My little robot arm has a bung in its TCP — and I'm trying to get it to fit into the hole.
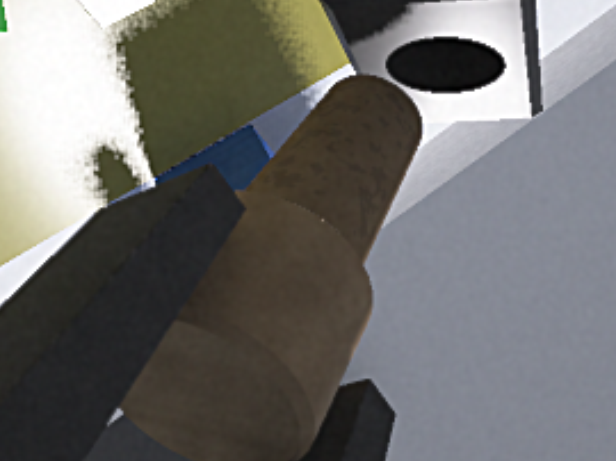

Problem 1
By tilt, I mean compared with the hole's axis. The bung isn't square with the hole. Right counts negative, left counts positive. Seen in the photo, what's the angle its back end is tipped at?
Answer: 17°

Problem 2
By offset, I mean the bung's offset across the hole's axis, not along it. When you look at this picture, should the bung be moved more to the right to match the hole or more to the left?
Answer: right

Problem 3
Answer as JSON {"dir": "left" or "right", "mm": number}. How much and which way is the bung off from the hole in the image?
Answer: {"dir": "left", "mm": 10.0}

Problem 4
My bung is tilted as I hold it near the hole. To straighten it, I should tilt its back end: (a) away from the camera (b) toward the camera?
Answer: a

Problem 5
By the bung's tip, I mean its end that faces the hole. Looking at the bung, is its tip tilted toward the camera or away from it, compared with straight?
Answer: away

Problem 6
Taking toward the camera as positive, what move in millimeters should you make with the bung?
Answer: 5.0 mm

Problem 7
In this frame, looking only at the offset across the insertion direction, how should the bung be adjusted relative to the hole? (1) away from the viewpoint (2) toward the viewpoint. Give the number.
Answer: 2

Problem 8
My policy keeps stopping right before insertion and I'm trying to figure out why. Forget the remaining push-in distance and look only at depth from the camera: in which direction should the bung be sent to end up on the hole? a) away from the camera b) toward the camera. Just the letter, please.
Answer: b
